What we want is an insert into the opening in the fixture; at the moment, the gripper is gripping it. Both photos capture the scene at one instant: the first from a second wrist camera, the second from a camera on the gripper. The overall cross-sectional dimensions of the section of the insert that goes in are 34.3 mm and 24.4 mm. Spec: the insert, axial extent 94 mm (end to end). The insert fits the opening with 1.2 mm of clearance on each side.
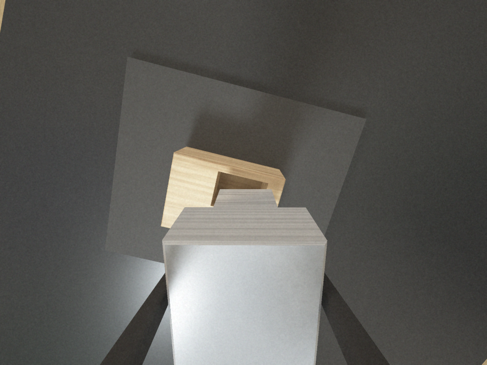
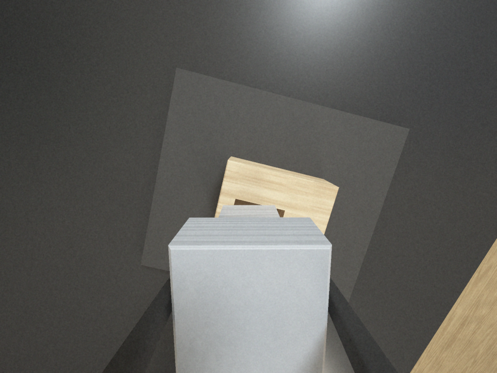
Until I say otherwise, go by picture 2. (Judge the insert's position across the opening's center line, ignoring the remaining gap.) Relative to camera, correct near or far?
Far

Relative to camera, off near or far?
Near

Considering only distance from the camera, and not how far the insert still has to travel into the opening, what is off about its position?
It is too close to the camera

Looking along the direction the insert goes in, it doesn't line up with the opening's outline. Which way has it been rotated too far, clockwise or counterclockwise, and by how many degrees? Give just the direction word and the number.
counterclockwise 14

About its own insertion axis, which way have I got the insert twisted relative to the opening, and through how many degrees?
Counterclockwise, through 14 degrees.

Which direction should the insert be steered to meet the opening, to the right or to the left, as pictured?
It should be steered to the right.
